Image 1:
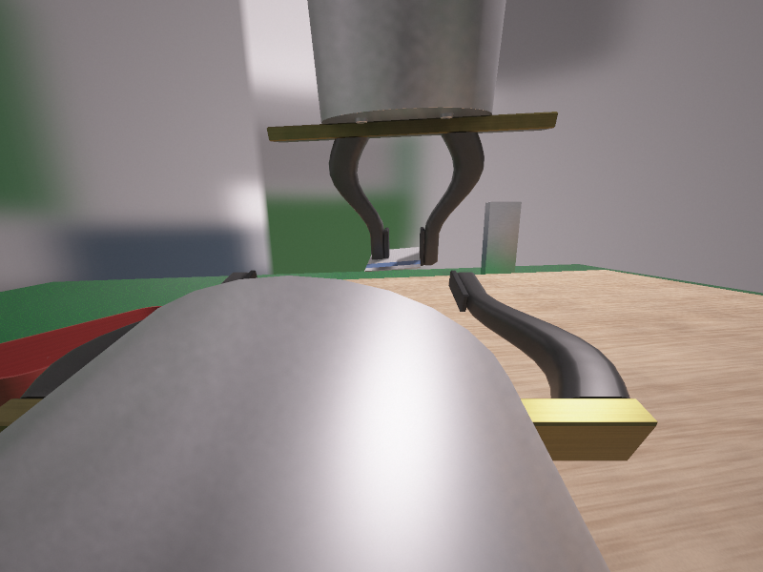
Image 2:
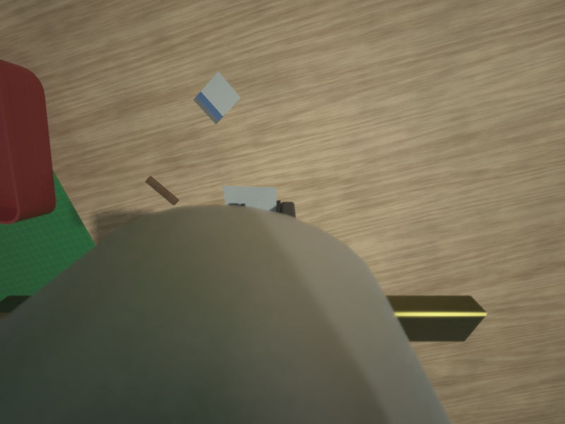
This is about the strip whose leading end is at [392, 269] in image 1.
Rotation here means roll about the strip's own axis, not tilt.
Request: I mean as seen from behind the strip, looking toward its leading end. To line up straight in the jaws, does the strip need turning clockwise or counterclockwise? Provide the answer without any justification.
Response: Counterclockwise
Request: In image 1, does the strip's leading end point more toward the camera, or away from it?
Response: Toward
